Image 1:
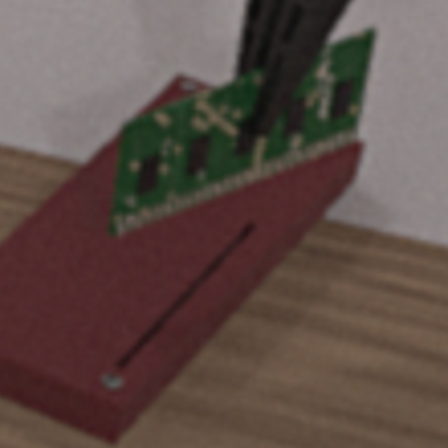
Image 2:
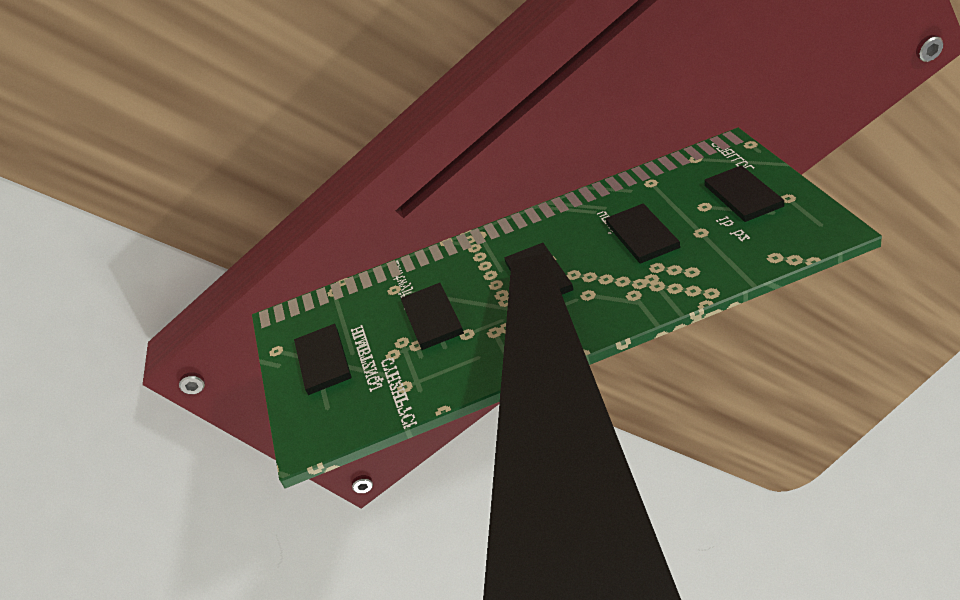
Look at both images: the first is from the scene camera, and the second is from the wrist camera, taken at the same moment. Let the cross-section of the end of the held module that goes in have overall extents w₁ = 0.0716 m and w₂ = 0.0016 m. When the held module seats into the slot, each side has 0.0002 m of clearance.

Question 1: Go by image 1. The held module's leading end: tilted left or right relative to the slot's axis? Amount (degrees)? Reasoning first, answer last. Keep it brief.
Leading end at [234, 187]
30 mm back along its center line: [251, 77]
If it were straight, that would be at [260, 74]
The difference has a component of 8.0 px left
At about 4.52 px/mm, that's 8.0 / 4.52 = 1.8 mm
Its back end leans asin(1.8 / 30) = 3° that way, so its leading end points right
Answer: Right, 3°

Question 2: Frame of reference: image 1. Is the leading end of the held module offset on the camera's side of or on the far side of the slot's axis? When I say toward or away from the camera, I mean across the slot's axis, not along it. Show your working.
Image 1: leading end at [234, 187], slot at [188, 293]
Image 2: leading end at [502, 222], slot at [582, 56]
Let g be the gap along the axis, d the offset away from image 1's camera, and s the offset to the right in image 1
s ≈ 4.8 mm
In image 1 it looks 25.9 mm out along the axis: 0.83 g + 0.56 d = 25.9
In image 2 it looks -22.2 mm across the axis (right is positive): -0.96 d - 0.27 s = -22.2
Solving: g = 16.5 mm, d = 21.8 mm
Answer: Far side

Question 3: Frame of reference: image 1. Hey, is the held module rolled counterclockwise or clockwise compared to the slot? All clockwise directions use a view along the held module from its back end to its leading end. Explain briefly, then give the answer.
Across its leading end, its midline runs from [115, 234] to [349, 141]
Matched to the slot, that would run from [167, 263] to [296, 115]
So it's rolled about 26° clockwise
Answer: Clockwise

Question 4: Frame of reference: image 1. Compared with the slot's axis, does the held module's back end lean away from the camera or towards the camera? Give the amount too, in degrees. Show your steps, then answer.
If it were straight, the held module would be seen about 58° from end-on
It's seen about 55° from end-on
Its back end leans 58 - 55 = 3° towards the camera, so its leading end points away from the camera
Answer: Towards, 3°
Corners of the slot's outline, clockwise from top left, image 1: [248, 224], [255, 227], [124, 367], [116, 363]
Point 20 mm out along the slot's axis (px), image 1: [204, 220]
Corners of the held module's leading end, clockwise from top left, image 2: [262, 309], [728, 130], [728, 140], [266, 318]
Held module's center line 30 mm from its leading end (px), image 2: [590, 355]
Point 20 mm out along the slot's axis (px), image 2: [632, 114]
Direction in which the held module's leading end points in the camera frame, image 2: [-0.30, -0.56, 0.77]
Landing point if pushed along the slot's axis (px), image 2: [476, 165]
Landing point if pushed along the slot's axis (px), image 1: [220, 246]
